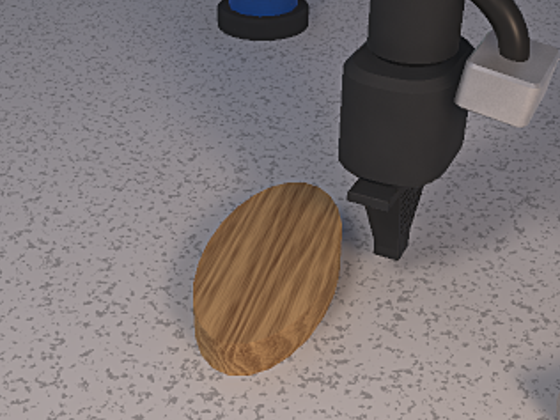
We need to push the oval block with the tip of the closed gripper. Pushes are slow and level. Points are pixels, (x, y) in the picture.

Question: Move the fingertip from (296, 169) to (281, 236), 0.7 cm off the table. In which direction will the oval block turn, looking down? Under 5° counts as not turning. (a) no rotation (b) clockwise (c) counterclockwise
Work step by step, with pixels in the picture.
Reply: In the picture, it goes mostly down.
The center of mass is at (270, 268). Projected to the push's height, it's at (270, 274).
The push's line passes through the center of mass.
Pushing down, through the center of mass, slides it with almost no turn.
Answer: a
